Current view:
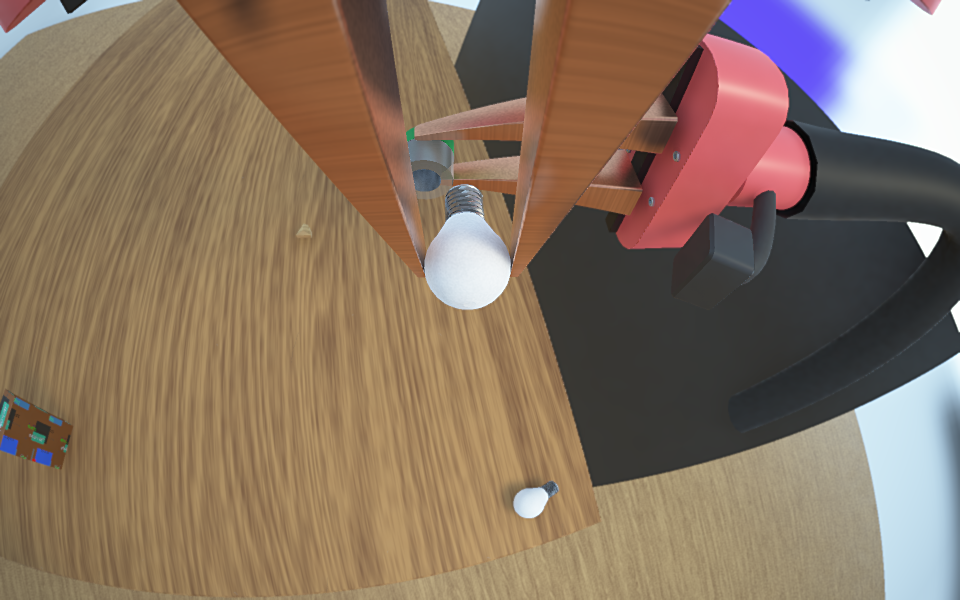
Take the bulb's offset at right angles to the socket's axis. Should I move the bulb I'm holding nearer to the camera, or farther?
I should move it farther.
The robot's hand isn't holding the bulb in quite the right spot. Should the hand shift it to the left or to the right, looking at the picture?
It should shift it to the left.
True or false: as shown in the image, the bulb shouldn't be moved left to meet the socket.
False
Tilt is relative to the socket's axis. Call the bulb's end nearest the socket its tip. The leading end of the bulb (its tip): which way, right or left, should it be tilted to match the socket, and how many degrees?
Right, 2°
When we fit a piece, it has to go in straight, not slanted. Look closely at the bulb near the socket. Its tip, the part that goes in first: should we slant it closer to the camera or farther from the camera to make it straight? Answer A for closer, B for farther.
A
